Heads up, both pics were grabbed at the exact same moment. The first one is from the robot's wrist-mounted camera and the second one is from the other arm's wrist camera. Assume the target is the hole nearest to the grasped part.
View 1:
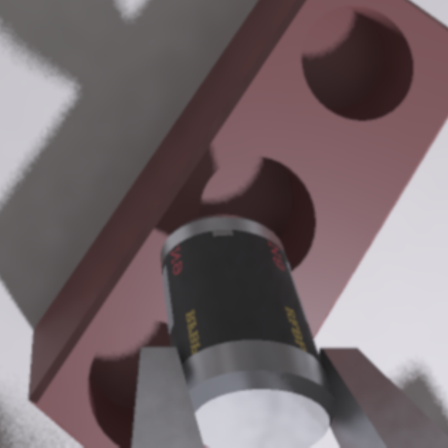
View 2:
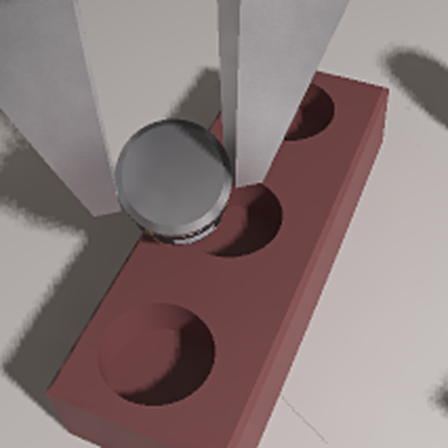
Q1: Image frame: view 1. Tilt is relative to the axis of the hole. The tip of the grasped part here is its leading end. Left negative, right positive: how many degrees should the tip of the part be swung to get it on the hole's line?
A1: -3°
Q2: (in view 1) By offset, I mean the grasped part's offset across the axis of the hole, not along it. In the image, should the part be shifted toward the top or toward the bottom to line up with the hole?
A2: Toward the top
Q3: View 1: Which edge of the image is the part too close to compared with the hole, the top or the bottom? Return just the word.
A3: bottom
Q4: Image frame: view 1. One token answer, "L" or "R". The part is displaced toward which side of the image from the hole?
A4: L
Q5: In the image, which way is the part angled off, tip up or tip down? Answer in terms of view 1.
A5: Tip up
